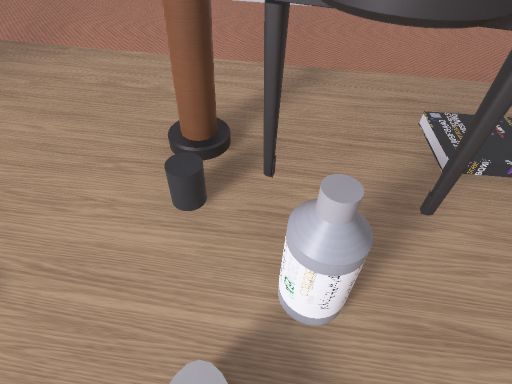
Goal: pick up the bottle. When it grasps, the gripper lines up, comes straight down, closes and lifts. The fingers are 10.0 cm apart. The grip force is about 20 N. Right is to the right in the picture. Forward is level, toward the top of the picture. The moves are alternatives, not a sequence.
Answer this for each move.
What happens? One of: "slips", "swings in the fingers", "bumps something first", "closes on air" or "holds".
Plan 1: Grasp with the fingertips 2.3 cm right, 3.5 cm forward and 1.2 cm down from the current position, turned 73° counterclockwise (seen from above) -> bumps something first
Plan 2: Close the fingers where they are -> holds
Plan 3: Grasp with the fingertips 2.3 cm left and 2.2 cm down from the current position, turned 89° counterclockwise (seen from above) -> slips
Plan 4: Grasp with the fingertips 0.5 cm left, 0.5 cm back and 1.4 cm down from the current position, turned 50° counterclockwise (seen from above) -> holds
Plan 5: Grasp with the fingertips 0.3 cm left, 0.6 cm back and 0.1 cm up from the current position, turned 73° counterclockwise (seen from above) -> holds
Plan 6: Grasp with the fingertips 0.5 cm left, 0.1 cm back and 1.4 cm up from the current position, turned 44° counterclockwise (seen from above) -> closes on air
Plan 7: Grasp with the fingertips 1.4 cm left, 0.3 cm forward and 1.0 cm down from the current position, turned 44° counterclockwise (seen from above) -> slips
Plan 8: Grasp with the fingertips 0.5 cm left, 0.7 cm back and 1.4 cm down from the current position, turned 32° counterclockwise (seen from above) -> holds
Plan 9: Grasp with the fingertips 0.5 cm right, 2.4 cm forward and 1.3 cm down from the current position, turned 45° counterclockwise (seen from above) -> closes on air
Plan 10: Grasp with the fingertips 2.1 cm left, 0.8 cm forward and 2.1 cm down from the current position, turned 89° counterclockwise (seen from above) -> slips
